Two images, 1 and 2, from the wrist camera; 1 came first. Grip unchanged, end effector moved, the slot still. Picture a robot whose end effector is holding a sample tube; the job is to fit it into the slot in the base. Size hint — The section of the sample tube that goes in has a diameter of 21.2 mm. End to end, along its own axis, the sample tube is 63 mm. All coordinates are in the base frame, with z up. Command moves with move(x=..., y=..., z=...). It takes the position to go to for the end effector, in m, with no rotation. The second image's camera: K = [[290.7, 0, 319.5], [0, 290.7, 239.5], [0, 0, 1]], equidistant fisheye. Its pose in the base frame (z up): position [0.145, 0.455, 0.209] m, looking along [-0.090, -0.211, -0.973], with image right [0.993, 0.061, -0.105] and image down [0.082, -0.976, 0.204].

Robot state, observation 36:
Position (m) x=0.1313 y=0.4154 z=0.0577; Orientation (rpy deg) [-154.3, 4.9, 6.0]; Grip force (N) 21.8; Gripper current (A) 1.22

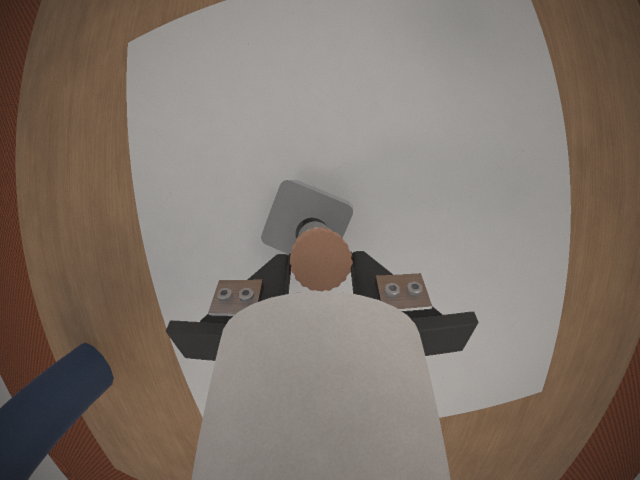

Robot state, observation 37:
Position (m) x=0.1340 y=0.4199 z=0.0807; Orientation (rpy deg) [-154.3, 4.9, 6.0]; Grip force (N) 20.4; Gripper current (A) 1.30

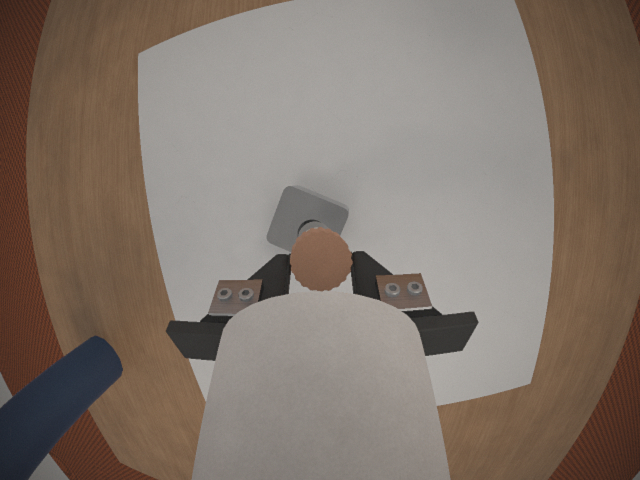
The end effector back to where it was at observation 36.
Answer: move(x=0.1313, y=0.4154, z=0.0577)
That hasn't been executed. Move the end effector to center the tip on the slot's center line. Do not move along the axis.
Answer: move(x=0.1285, y=0.4157, z=0.0807)
